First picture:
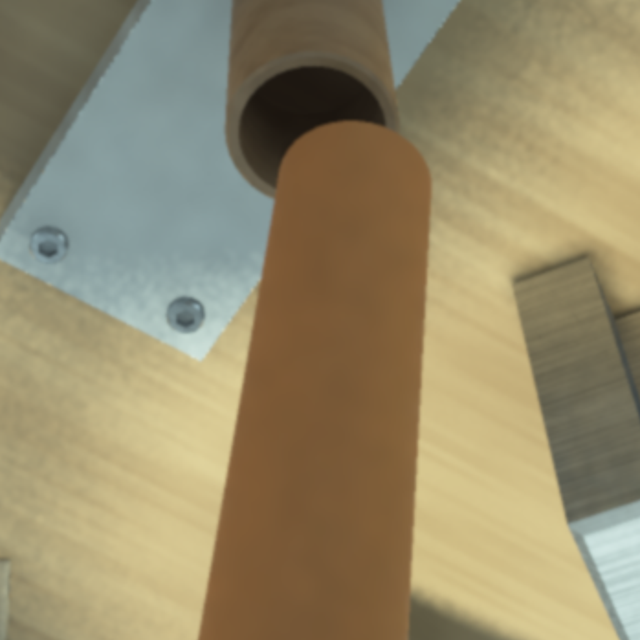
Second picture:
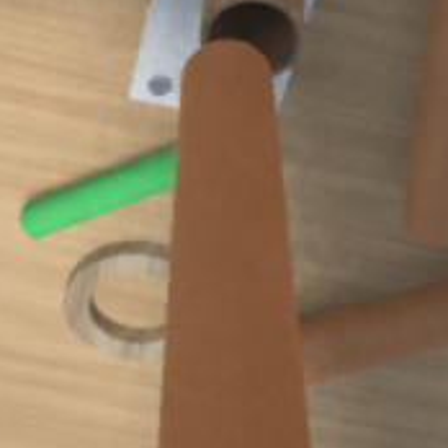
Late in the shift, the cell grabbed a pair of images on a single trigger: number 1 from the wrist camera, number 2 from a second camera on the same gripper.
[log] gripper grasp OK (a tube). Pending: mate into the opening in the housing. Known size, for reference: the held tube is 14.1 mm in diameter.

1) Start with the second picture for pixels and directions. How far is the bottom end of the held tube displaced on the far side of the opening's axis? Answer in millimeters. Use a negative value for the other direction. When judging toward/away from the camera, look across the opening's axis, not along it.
1.1
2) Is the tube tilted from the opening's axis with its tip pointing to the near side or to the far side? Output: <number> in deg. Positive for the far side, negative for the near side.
10
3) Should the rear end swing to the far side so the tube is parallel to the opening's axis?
yes
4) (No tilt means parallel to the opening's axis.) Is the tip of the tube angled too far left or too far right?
Too far left
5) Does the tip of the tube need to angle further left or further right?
Further right
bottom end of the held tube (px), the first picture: (355, 183)
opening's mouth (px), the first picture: (312, 132)
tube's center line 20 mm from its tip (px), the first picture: (338, 330)
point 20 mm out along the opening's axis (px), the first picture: (316, 238)
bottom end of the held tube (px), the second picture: (227, 81)
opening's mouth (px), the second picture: (252, 39)
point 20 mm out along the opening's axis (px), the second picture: (248, 121)
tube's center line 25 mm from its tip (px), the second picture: (228, 172)
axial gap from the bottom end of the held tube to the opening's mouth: 9.8 mm
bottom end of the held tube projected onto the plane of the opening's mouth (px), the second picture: (229, 43)
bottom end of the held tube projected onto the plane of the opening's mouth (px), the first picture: (350, 135)
